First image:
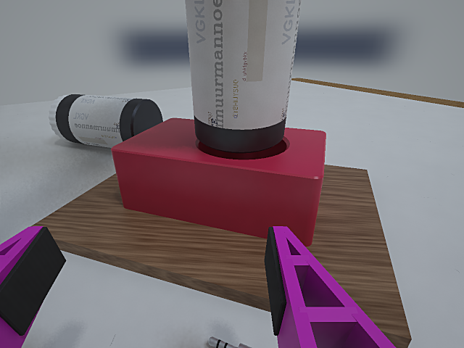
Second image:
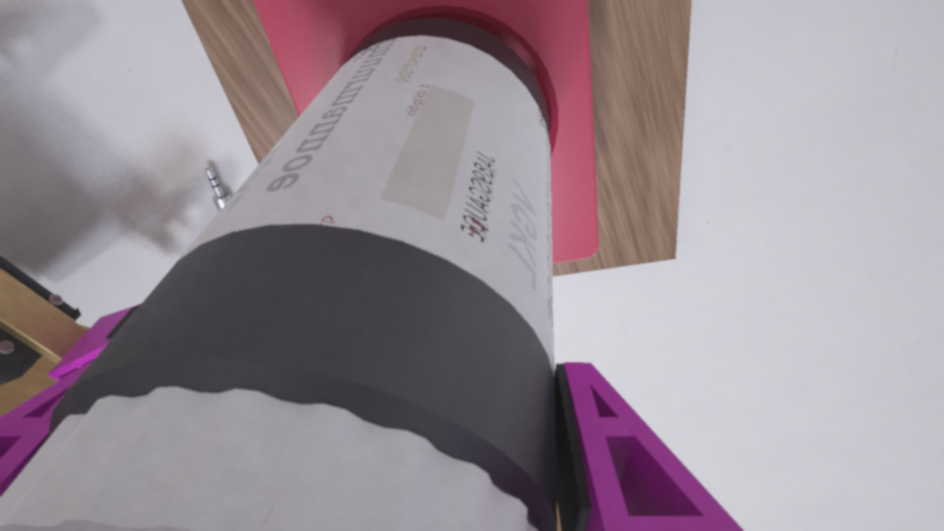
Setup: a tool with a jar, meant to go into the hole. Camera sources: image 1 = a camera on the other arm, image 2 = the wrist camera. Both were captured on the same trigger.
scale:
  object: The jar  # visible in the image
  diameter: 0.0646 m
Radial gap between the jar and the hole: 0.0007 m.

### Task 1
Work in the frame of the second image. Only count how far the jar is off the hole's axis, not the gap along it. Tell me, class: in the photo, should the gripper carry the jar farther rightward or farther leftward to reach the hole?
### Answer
It should carry it farther rightward.
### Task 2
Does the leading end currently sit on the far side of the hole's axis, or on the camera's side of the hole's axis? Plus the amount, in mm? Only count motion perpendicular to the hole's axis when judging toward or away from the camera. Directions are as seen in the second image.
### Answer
Camera's side, 2 mm
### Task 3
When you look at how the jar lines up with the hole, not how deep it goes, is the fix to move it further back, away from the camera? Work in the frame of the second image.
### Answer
Yes
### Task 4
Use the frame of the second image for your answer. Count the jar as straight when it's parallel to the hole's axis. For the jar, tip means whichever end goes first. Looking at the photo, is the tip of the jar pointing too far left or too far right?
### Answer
It's pointing too far right.
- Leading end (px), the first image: (239, 133)
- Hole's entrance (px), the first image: (242, 141)
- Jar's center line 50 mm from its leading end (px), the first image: (241, 60)
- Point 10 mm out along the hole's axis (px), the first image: (242, 128)
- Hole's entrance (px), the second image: (446, 128)
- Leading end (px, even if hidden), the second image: (441, 131)
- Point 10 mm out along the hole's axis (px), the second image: (445, 141)
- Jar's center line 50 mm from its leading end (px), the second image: (407, 229)
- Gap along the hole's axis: 6 mm
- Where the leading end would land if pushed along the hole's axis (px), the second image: (442, 123)
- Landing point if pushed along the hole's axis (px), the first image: (239, 141)
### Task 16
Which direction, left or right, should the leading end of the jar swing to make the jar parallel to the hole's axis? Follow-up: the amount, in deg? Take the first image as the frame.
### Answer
Right, 1 deg
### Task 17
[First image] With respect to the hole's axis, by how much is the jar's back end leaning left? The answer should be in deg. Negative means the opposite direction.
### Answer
-1
